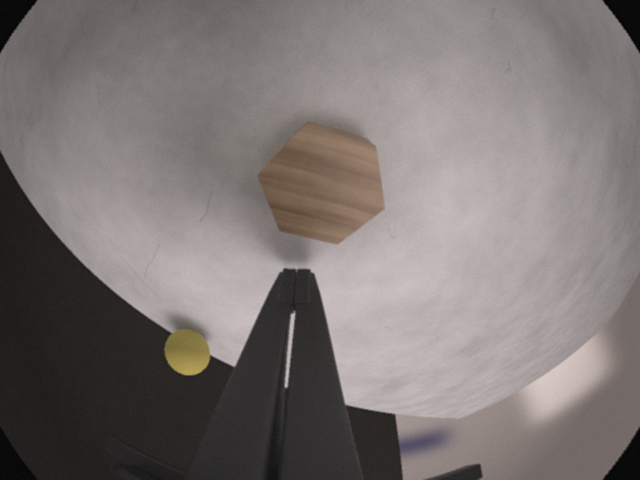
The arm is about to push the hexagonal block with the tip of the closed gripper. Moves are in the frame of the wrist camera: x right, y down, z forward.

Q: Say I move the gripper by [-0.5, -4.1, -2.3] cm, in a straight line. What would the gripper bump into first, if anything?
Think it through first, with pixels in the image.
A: Path of the gripper's tip: [297, 274] to [279, 180]
Height above the table: 0.9 cm to 0.5 cm
After 2.4 cm, a finger hits the hexagonal block at [306, 236].
Answer: The hexagonal block
